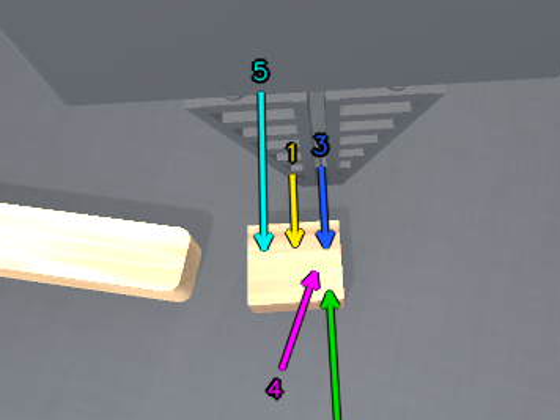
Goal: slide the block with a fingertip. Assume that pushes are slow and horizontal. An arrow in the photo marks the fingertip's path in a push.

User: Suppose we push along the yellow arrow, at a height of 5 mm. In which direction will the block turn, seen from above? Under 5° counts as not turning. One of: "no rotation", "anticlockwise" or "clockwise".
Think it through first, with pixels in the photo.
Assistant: The push goes from [292, 176] to [295, 244].
In the photo, it goes mostly down.
The center of mass is at [296, 266].
The push's line passes through the center of mass.
Pushing down, through the center of mass, slides it with almost no turn.
Answer: no rotation
